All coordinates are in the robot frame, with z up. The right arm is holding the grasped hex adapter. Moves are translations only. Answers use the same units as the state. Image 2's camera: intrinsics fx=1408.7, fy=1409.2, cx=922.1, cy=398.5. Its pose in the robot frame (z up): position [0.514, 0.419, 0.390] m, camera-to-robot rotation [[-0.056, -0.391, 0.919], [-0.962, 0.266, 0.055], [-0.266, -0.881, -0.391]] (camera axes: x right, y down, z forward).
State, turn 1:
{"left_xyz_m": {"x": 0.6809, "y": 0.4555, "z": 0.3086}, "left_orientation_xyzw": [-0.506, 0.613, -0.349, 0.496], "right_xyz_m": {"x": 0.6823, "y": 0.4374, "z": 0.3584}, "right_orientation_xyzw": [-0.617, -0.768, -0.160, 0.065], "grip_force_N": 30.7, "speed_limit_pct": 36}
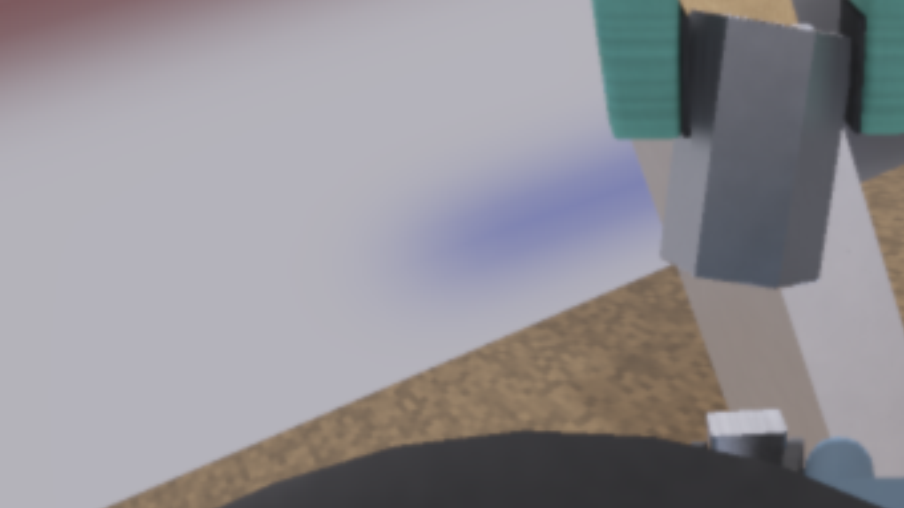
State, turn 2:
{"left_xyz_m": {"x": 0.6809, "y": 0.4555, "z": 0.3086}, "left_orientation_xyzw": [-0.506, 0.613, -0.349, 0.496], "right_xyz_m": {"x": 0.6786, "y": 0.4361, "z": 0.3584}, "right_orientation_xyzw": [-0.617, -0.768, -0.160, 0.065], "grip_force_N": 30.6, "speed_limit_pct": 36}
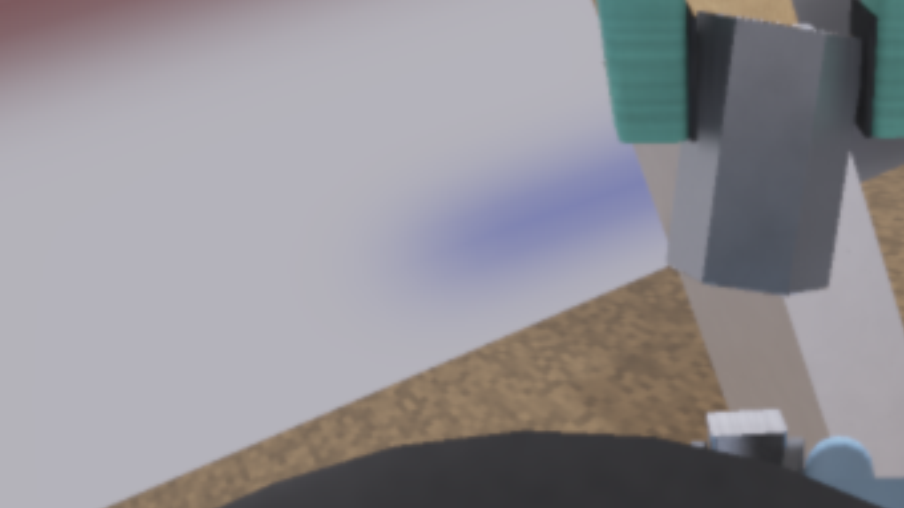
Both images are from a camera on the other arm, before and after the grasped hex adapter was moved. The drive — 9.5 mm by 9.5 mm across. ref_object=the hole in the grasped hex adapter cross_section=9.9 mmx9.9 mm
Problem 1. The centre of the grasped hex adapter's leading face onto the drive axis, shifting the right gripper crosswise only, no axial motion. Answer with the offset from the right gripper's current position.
{"x": 0.0066, "y": 0.0012, "z": -0.0004}
